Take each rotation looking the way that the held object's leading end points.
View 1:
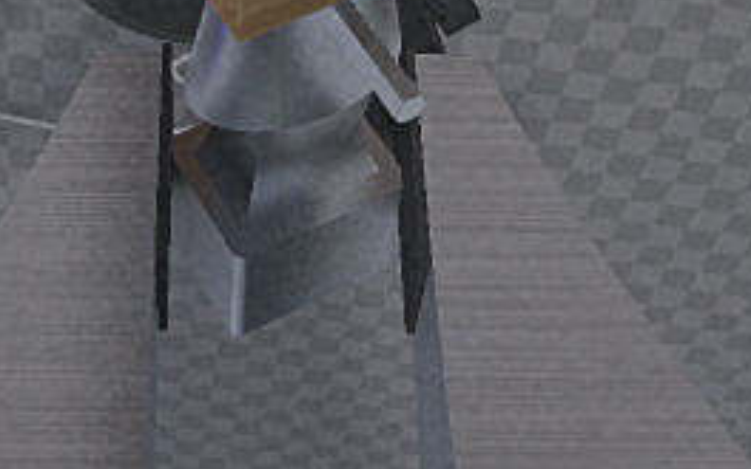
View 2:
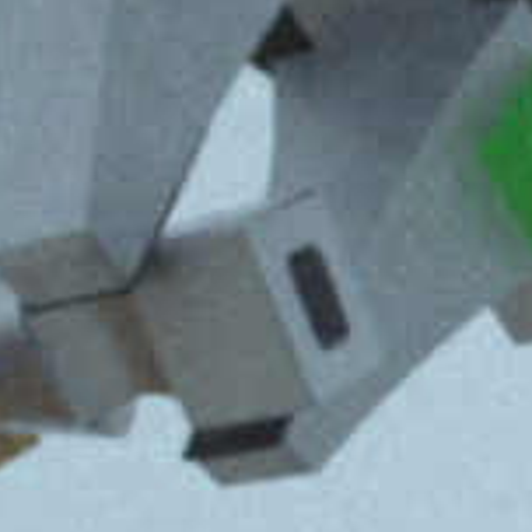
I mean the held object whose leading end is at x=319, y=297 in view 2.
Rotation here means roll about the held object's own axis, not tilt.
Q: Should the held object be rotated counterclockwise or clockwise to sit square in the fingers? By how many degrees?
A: Clockwise, 28°
